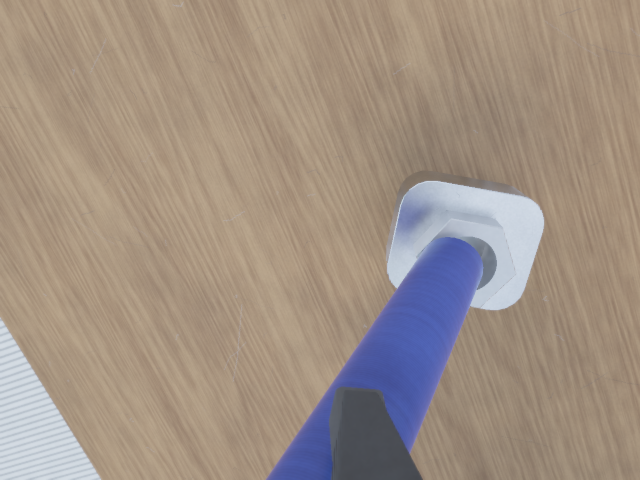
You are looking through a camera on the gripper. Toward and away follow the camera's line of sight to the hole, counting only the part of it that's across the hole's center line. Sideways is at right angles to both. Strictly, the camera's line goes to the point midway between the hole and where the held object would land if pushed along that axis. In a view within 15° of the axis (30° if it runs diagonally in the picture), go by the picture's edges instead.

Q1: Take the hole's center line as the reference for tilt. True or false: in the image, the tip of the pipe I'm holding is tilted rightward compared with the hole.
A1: True

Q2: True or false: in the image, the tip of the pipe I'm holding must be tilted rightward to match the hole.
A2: False

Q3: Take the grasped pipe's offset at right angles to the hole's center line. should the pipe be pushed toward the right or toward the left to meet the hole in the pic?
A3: toward the right

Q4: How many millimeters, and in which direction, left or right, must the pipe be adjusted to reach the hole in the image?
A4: 4 mm, right

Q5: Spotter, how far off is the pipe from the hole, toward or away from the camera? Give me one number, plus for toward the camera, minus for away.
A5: +6 mm

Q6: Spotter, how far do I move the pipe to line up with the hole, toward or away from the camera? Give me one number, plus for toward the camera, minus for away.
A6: -6 mm
